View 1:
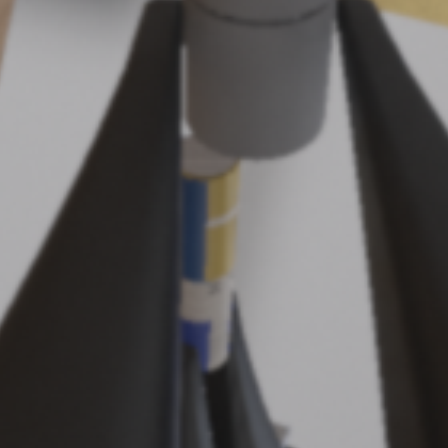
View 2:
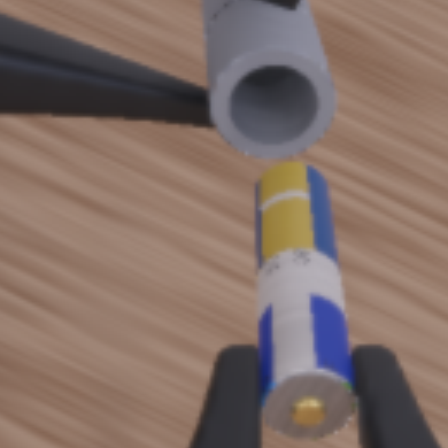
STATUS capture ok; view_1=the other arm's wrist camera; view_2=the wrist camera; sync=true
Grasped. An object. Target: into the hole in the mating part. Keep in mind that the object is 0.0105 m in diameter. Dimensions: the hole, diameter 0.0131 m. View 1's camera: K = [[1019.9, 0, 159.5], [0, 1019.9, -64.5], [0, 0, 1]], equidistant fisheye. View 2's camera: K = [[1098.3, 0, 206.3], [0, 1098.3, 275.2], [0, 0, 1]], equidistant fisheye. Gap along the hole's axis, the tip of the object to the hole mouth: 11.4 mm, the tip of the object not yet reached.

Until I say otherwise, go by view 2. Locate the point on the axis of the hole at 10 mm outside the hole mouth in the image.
(280, 139)

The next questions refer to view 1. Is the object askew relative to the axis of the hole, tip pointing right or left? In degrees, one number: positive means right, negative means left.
1

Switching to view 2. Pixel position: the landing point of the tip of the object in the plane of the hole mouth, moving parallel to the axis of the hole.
(283, 152)

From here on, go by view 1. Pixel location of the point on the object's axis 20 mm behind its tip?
(200, 252)

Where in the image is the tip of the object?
(204, 153)

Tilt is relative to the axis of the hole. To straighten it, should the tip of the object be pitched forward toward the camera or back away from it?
The tip should be pitched forward toward the camera.

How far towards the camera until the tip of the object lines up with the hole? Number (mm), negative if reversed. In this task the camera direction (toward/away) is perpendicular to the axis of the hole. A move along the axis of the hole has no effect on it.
4

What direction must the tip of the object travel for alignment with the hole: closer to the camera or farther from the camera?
Closer

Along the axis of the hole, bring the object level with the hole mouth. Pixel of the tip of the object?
(204, 91)

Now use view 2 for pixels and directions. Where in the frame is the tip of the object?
(291, 192)

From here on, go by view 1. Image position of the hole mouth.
(254, 114)

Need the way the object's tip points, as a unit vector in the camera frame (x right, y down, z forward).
[0.00, -0.88, -0.47]

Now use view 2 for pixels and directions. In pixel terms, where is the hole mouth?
(273, 105)

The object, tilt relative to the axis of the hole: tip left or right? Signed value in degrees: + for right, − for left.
3

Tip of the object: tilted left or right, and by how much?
Right by 3°
